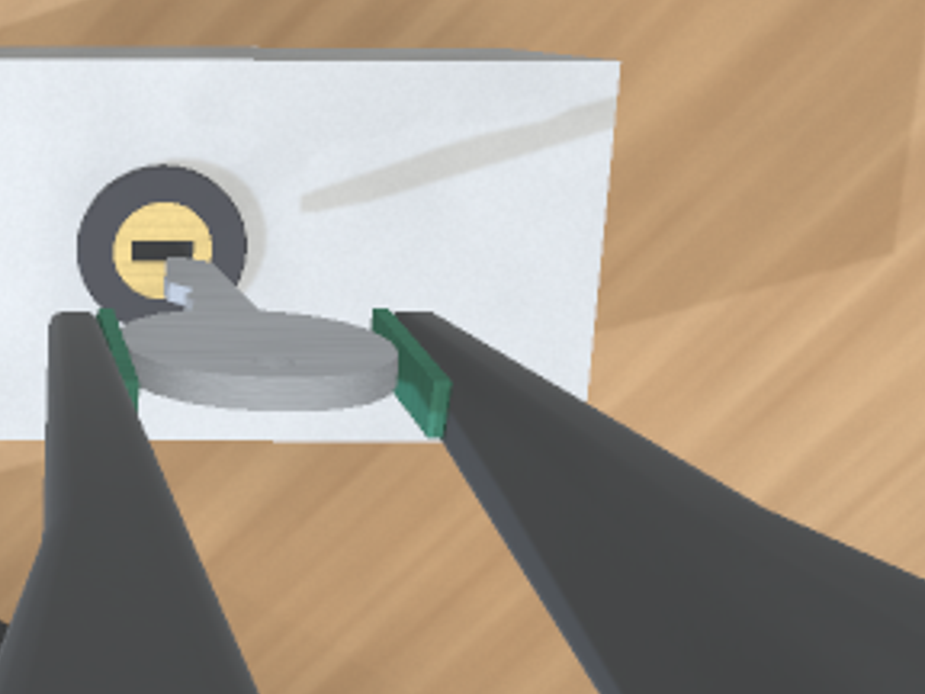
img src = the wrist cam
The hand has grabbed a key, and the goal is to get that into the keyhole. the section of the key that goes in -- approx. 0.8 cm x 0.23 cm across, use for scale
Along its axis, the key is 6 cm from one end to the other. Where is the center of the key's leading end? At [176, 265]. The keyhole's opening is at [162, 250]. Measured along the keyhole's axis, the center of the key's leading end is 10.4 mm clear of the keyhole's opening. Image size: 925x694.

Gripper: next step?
It's lined up and straight, so push it straight in.
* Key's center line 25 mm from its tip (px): [212, 307]
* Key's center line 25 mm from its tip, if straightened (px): [212, 307]
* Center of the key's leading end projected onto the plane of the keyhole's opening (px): [164, 251]
